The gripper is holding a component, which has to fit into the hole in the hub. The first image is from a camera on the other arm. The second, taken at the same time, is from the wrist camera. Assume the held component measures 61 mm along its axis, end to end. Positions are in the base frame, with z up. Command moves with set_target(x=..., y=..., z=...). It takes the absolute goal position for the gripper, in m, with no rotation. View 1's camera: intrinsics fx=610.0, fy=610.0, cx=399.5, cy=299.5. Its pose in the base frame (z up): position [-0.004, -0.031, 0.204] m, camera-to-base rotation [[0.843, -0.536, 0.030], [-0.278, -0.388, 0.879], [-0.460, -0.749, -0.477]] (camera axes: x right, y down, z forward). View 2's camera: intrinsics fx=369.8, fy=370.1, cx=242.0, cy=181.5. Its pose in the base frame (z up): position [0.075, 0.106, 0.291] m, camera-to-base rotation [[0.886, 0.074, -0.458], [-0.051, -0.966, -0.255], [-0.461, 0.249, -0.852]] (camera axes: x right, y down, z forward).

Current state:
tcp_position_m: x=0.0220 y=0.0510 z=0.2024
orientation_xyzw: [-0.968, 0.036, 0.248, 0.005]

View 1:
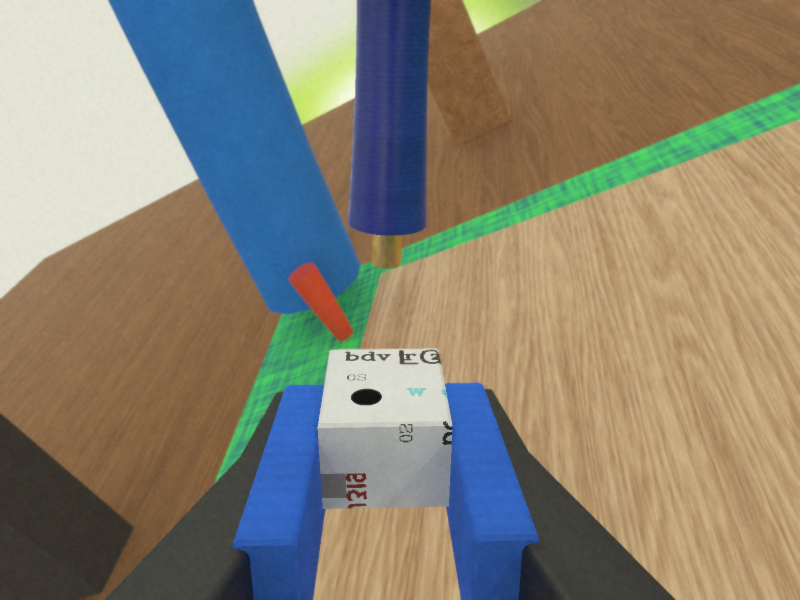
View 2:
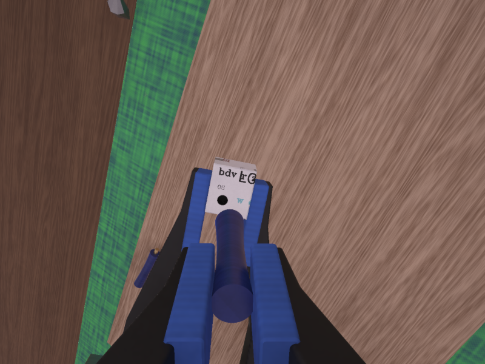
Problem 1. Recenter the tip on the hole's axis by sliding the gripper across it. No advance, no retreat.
set_target(x=0.0189, y=0.0511, z=0.2041)
